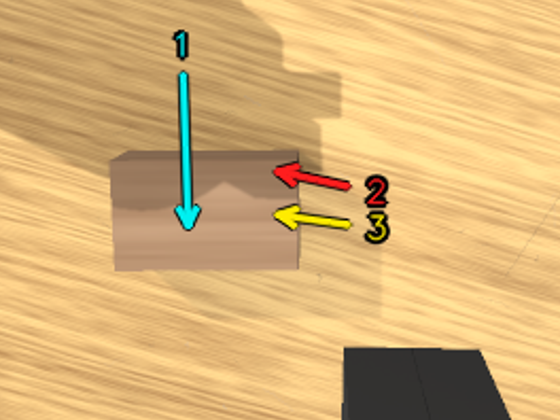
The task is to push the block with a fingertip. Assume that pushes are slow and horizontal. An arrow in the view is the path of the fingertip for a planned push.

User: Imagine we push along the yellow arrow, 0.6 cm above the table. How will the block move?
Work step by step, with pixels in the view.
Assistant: The push goes from (347, 224) to (278, 214).
In the view, it goes mostly left.
The center of mass is at (209, 208).
The push's line passes through the center of mass.
Pushing left, through the center of mass, slides it with almost no turn.
Answer: It slides along with almost no turn.
